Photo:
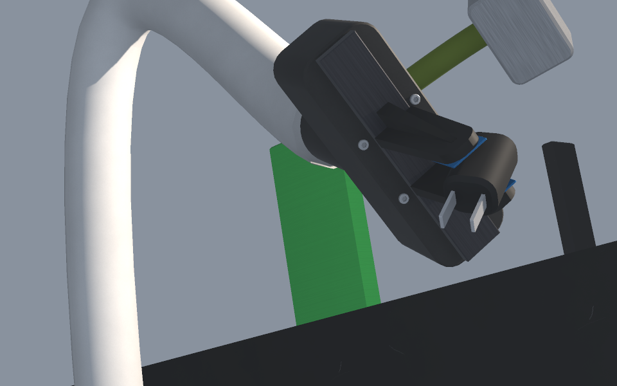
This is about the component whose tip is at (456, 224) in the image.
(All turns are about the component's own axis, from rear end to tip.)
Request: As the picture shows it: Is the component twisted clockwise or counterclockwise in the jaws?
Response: Clockwise
